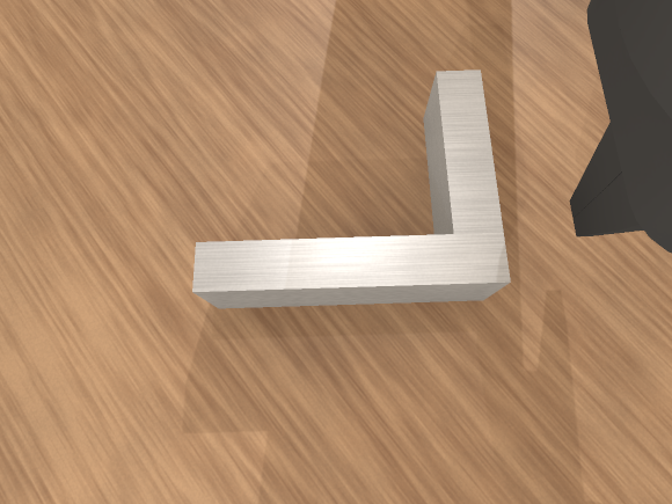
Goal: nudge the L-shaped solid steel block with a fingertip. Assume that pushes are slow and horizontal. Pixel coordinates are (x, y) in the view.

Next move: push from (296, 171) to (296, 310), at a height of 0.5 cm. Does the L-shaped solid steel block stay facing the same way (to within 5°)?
No.
